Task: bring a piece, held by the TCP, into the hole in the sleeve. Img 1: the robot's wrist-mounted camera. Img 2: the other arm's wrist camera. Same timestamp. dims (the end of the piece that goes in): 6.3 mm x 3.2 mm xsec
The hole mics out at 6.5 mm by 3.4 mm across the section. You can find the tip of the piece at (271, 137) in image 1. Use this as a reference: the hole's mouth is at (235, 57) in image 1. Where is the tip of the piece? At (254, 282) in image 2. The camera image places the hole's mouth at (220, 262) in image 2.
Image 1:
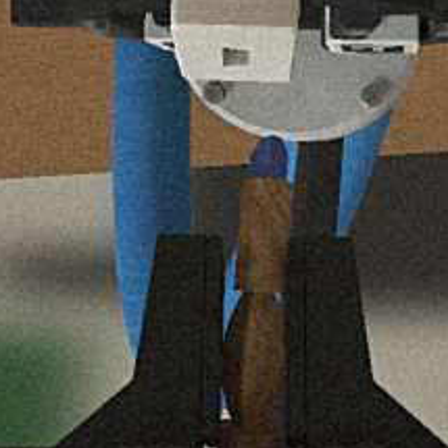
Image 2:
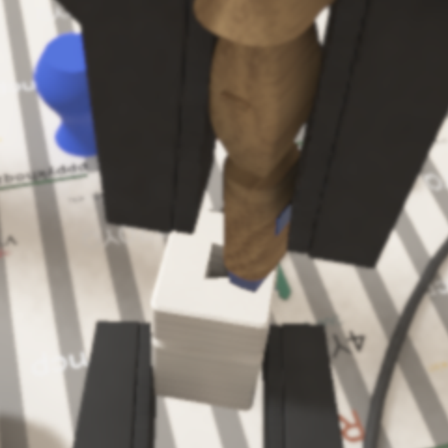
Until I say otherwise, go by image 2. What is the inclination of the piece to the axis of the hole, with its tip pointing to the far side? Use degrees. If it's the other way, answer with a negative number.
6
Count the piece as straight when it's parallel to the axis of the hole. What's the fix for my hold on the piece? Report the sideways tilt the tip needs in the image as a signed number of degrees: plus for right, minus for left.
-4°
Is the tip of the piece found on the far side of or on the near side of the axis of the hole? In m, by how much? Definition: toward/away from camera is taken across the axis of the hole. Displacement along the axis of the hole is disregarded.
0.0091 m to the near side
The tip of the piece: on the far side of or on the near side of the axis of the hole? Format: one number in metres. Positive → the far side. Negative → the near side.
-0.0091
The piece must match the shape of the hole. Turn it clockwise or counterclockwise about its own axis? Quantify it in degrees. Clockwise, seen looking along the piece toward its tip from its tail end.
25° counterclockwise
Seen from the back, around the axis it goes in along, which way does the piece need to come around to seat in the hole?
Counterclockwise
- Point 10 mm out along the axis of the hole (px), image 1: (233, 131)
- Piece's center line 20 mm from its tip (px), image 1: (259, 282)
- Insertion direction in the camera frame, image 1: [0.01, -0.98, 0.22]
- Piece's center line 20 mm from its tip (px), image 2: (260, 167)
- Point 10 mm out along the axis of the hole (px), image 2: (225, 210)
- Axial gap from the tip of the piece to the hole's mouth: 0.0081 m
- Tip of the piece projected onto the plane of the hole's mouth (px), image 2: (248, 321)
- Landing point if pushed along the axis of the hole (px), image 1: (272, 81)
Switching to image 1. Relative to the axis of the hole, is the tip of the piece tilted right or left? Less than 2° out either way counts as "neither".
Right
